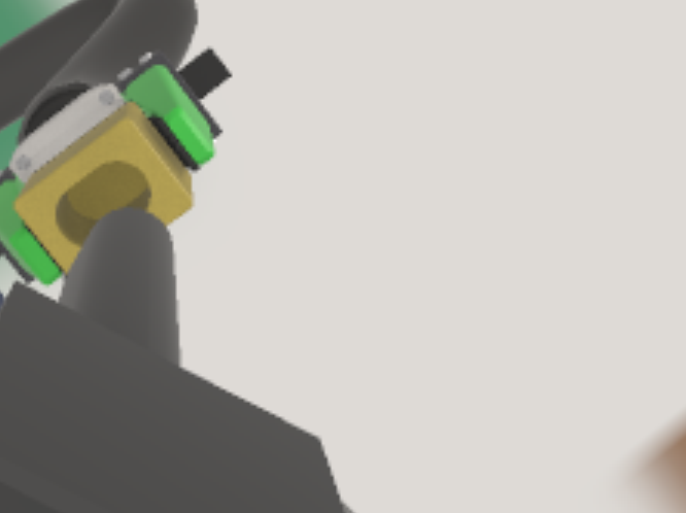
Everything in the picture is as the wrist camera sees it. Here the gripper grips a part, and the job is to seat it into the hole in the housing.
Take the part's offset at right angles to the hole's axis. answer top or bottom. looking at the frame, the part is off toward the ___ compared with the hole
top
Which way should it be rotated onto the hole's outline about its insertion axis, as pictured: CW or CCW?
CW
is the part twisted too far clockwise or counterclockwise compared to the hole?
counterclockwise
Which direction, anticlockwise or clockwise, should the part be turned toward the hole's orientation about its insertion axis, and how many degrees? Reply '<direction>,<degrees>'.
clockwise,24
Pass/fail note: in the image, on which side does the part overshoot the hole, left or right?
Right
